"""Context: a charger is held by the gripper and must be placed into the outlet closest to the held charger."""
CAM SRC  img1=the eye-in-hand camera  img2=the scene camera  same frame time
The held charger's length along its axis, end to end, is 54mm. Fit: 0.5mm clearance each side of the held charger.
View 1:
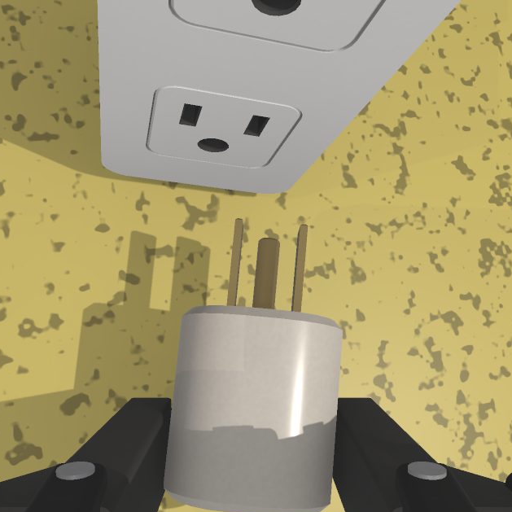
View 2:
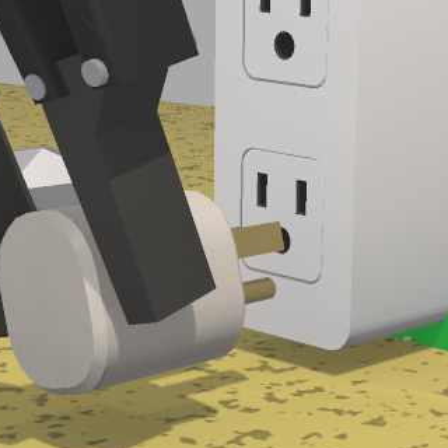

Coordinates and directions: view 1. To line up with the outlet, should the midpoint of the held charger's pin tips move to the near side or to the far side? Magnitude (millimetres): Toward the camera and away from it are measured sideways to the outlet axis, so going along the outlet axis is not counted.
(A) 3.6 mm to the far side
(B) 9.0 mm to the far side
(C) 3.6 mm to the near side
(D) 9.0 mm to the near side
D
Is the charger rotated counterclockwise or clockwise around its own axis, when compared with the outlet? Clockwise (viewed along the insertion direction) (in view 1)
Counterclockwise
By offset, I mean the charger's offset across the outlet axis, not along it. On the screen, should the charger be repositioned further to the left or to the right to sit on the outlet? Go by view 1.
It should be repositioned further to the left.
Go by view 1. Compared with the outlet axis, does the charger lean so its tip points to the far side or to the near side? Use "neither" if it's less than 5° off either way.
neither
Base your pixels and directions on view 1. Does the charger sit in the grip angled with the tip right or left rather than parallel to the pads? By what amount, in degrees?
5° right
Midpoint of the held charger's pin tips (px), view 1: [270, 232]
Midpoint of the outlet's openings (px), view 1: [218, 132]
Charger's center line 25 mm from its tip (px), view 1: [259, 351]
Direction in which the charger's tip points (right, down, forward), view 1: [0.09, -0.99, 0.13]
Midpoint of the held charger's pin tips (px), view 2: [265, 261]
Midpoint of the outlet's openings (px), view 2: [281, 215]
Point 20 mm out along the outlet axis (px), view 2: [214, 225]
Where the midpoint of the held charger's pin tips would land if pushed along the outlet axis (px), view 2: [321, 250]
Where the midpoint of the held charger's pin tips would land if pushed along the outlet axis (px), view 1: [273, 155]
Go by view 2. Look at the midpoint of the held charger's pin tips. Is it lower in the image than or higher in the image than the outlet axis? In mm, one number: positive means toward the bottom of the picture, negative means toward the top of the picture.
9.6
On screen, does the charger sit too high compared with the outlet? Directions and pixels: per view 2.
No
